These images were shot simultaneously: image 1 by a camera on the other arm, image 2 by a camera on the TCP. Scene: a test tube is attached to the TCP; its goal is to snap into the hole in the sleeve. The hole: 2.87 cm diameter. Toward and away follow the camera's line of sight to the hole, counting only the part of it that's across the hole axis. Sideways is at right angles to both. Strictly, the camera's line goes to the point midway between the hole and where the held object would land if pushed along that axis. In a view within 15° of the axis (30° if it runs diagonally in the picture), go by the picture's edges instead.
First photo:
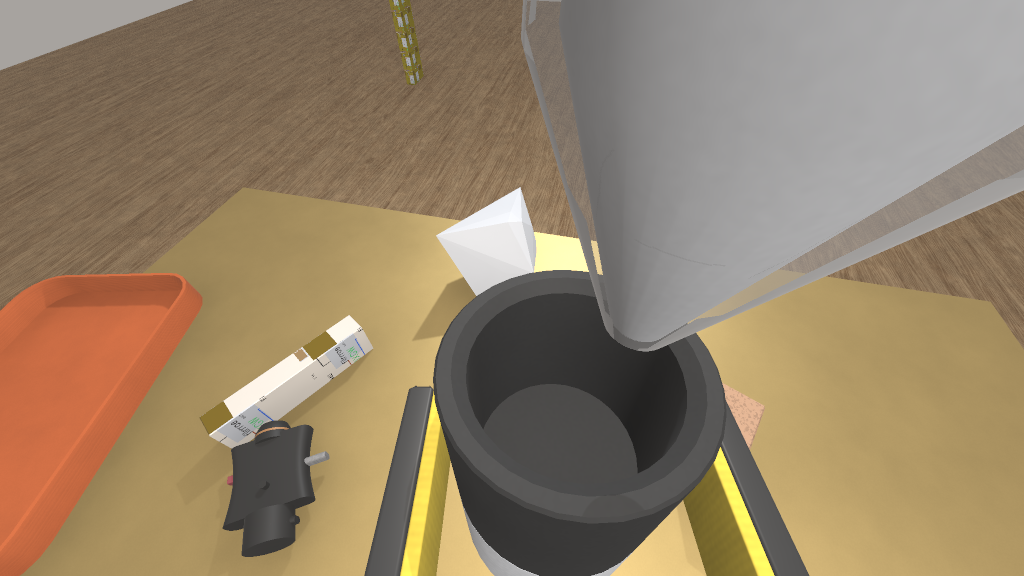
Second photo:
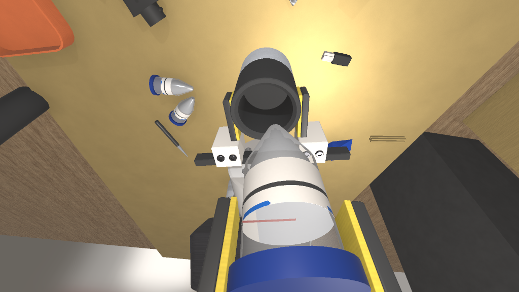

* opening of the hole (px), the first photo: [575, 361]
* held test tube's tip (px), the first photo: [636, 323]
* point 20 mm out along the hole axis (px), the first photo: [601, 237]
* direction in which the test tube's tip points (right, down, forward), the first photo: [-0.05, 0.69, 0.72]
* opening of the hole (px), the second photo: [265, 113]
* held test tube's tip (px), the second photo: [275, 130]
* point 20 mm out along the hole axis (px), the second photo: [264, 136]
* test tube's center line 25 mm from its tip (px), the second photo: [280, 169]
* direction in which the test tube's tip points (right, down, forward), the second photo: [-0.02, -0.67, 0.74]
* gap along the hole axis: 1.12 cm
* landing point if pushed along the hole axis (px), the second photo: [274, 117]
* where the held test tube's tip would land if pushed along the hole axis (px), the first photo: [615, 382]
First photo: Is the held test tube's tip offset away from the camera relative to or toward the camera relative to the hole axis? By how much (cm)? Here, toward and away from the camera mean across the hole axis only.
toward, 0.12 cm
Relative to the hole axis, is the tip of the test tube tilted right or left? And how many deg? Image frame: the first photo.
left, 3 degrees
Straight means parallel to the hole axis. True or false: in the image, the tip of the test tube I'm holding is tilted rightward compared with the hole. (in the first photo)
False
